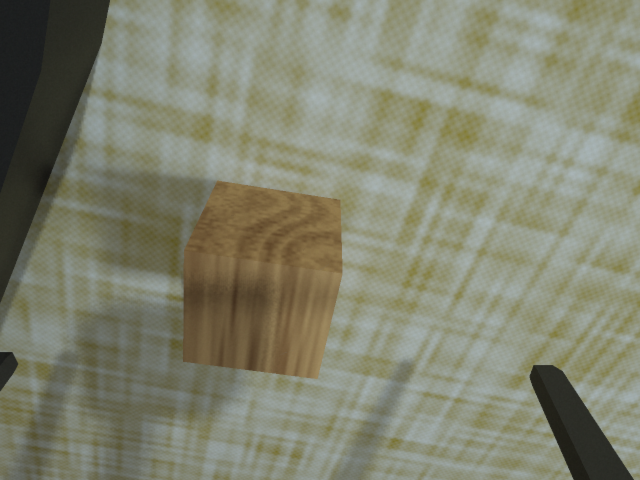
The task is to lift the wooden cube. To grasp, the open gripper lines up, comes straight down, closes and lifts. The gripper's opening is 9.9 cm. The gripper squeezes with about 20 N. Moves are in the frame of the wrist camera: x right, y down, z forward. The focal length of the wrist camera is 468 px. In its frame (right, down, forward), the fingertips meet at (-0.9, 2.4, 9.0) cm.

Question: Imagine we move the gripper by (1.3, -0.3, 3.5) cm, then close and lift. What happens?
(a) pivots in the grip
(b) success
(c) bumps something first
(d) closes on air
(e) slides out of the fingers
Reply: e

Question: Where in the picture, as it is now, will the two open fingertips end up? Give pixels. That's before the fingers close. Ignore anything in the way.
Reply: (149, 314) and (520, 323)

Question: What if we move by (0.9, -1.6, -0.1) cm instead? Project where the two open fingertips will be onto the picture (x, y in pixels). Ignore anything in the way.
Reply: (59, 273) and (582, 285)
